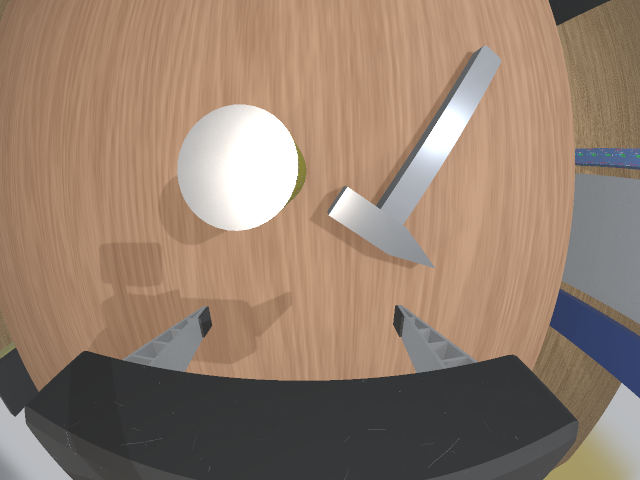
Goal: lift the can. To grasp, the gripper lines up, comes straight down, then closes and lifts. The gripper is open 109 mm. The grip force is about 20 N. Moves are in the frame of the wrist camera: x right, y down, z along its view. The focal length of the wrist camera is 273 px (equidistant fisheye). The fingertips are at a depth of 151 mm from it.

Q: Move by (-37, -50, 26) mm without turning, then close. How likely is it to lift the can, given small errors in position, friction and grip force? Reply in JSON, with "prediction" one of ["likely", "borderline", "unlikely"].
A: {"prediction": "unlikely"}

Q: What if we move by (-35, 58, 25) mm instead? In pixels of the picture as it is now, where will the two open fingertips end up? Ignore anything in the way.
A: (188, 374) and (331, 382)

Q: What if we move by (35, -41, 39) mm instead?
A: (276, 246) and (425, 243)

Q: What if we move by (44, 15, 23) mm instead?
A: (286, 331) and (441, 322)

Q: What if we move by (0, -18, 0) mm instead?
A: (208, 287) and (395, 285)

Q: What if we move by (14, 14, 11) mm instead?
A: (239, 333) and (408, 329)

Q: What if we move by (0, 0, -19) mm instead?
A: (197, 325) and (403, 324)

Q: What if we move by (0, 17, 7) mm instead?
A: (216, 339) and (389, 338)

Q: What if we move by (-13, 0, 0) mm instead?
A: (191, 314) and (371, 315)
